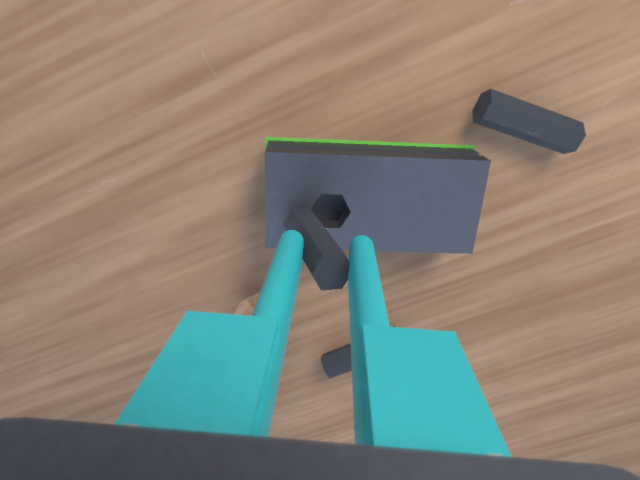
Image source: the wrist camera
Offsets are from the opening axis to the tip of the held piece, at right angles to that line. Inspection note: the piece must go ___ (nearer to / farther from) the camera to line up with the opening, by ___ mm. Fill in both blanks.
Nearer to, 2.4 mm
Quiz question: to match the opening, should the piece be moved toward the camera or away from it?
Toward it
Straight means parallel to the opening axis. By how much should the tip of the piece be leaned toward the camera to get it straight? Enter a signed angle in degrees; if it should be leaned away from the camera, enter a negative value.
-2°
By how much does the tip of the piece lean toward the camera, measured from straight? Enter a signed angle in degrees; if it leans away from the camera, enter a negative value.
2°
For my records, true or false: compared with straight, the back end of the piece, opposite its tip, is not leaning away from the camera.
False
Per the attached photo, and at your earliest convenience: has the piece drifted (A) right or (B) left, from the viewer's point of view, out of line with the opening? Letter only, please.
B
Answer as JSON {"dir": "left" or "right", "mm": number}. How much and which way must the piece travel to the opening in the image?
{"dir": "right", "mm": 10.8}
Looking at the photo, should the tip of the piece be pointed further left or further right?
It should be pointed further right.
